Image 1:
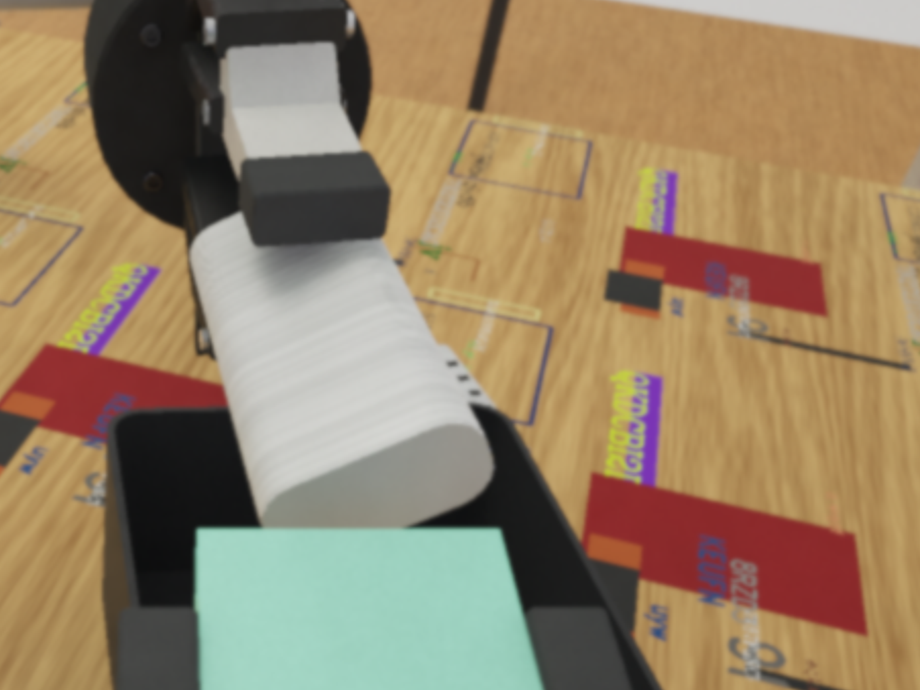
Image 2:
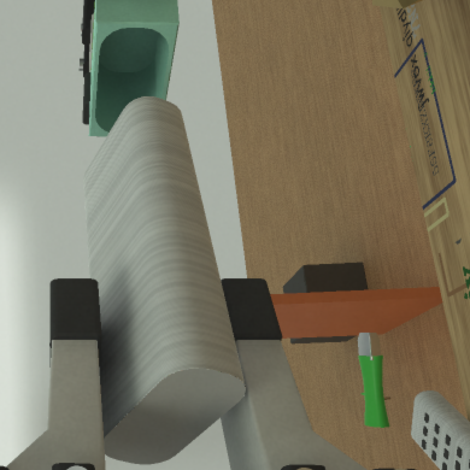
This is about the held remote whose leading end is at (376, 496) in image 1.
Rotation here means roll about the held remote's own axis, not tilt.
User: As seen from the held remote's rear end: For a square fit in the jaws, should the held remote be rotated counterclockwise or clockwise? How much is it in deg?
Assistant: 24° counterclockwise

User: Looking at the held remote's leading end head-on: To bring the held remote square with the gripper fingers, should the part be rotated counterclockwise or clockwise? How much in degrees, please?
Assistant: 24° clockwise
